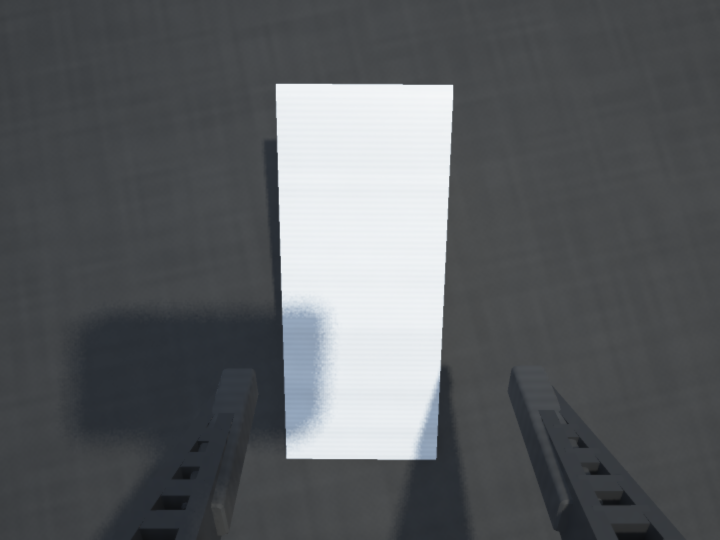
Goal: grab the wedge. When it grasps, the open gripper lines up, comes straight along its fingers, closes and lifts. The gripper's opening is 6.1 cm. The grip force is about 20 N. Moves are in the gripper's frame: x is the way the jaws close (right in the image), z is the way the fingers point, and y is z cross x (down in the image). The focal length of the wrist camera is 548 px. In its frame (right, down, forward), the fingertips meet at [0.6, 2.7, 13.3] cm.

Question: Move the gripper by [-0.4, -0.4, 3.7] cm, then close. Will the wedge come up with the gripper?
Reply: No

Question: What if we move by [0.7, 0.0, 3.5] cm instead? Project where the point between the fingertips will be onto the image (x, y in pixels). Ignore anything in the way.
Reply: [402, 298]

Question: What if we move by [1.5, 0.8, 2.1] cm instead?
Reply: [433, 350]

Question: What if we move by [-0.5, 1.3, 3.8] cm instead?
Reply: [362, 328]

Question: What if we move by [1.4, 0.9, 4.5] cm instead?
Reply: [420, 304]

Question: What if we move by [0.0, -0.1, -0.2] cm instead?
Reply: [383, 383]

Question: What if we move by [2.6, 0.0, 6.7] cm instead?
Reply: [450, 246]

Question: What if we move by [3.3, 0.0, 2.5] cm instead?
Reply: [497, 317]
